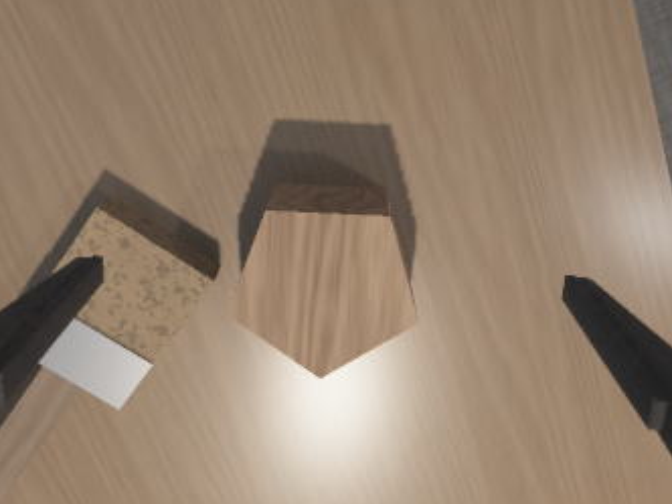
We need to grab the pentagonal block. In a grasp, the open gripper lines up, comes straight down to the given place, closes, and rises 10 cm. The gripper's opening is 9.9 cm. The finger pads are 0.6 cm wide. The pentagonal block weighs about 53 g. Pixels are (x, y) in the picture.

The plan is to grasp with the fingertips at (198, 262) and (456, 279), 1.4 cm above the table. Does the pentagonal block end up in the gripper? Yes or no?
Yes
